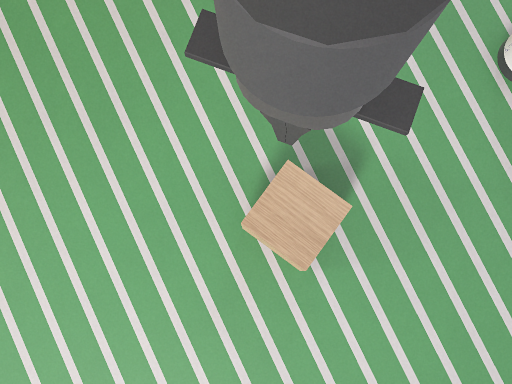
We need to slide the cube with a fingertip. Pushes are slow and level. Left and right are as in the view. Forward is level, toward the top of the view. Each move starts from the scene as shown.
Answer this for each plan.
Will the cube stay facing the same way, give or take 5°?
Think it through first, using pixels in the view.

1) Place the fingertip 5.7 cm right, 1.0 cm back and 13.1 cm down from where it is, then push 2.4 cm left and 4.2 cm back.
Center of mass: [294, 218]
Path: [346, 178] to [319, 227]
Looking along the push, its line passes 2.3 cm left of the center of mass.
Pushing on the left turns it clockwise.
Answer: No

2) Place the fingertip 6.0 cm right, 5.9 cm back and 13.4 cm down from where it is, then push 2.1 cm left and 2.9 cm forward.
Center of mass: [294, 218]
Path: [350, 235] to [325, 202]
Looking along the push, its line passes 3.2 cm right of the center of mass.
Pushing on the right turns it counterclockwise.
Answer: No

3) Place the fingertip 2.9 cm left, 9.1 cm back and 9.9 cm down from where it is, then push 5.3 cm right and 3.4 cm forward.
Center of mass: [294, 218]
Path: [246, 273] to [312, 230]
Looking along the push, its line passes 1.7 cm right of the center of mass.
Pushing on the right turns it counterclockwise.
Answer: No

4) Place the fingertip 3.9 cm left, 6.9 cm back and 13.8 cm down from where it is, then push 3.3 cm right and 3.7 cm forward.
Center of mass: [294, 218]
Path: [235, 247] to [273, 204]
Looking along the push, its line passes 2.1 cm left of the center of mass.
Pushing on the left turns it clockwise.
Answer: No

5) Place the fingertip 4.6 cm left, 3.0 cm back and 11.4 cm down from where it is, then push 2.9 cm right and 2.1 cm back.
Center of mass: [294, 218]
Path: [226, 199] to [262, 224]
Looking along the push, its line passes 2.0 cm right of the center of mass.
Pushing on the right turns it counterclockwise.
Answer: No

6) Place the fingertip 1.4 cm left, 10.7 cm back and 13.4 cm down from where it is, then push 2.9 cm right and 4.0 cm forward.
Center of mass: [294, 218]
Path: [265, 291] to [299, 244]
Looking along the push, its line passes 1.7 cm right of the center of mass.
Pushing on the right turns it counterclockwise.
Answer: No
